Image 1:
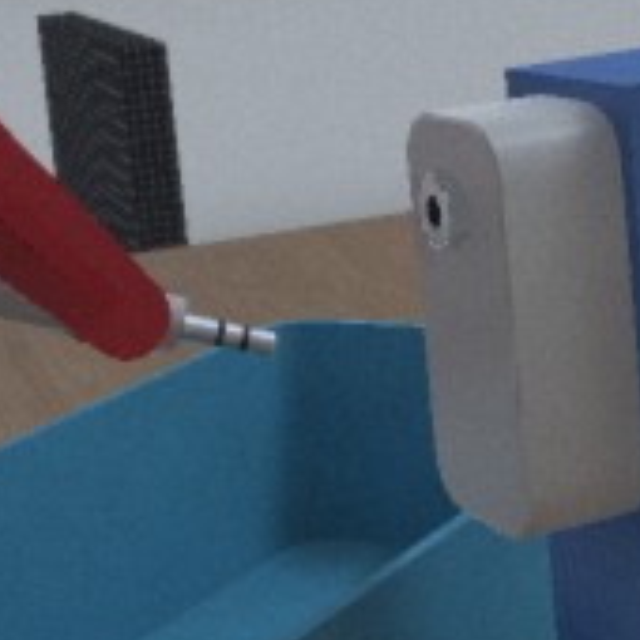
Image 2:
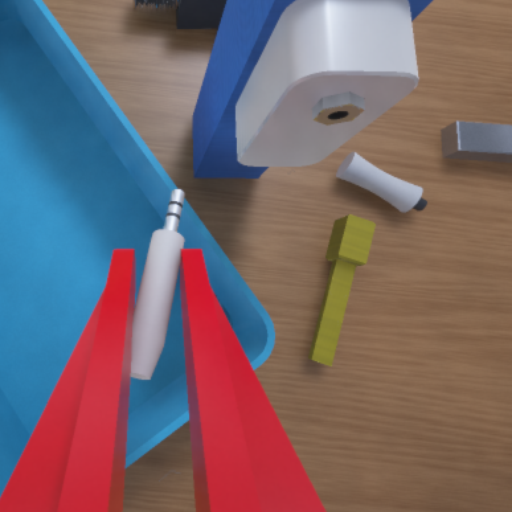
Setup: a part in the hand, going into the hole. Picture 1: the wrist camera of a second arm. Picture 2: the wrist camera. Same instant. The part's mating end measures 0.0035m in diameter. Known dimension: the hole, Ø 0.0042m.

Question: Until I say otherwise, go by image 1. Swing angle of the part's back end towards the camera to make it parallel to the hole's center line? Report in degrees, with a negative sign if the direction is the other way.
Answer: 9
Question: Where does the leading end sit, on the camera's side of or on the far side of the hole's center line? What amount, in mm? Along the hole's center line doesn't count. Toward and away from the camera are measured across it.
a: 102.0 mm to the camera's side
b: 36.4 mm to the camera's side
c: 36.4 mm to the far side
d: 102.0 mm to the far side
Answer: c
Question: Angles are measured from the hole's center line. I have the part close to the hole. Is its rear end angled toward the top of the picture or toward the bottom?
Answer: Top
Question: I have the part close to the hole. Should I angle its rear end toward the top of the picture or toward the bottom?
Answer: Bottom
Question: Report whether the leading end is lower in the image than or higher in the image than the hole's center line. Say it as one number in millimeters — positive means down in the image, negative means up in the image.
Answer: 13.5
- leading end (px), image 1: x=275, y=345
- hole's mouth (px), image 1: x=433, y=211
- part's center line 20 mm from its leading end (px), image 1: x=136, y=316
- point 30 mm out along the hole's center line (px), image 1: x=211, y=251
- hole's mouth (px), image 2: x=338, y=115
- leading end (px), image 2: x=178, y=191
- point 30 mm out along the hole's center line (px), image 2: x=350, y=254
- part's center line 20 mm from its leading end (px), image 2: x=163, y=259
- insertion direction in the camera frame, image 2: [0.00, -0.99, 0.17]
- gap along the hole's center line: 11.3 mm
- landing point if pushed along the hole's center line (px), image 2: x=177, y=150
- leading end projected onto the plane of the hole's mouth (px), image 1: x=349, y=330
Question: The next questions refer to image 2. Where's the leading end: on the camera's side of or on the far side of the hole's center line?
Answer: far side
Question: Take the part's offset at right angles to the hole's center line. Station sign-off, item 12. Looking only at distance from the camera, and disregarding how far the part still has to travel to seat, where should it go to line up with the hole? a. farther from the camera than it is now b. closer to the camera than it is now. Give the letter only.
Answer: b
